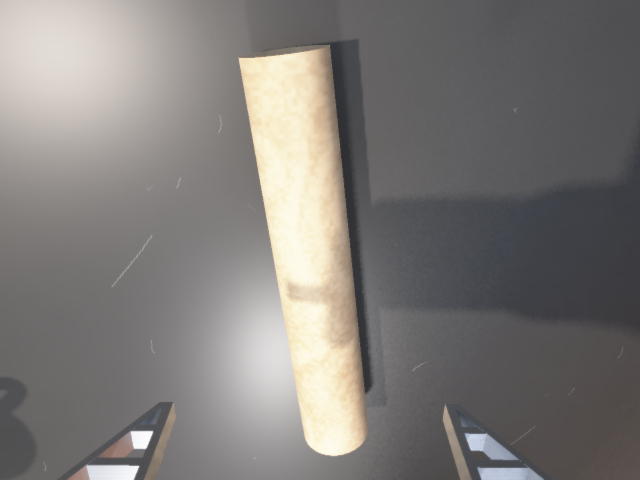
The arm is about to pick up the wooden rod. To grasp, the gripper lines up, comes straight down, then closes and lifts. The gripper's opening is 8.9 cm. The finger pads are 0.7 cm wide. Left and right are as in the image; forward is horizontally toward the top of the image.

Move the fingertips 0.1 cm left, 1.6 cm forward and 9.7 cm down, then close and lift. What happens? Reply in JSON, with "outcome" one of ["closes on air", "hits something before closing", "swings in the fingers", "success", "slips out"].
{"outcome": "success"}

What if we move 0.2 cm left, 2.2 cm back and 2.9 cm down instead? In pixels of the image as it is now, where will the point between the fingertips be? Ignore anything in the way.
(305, 399)
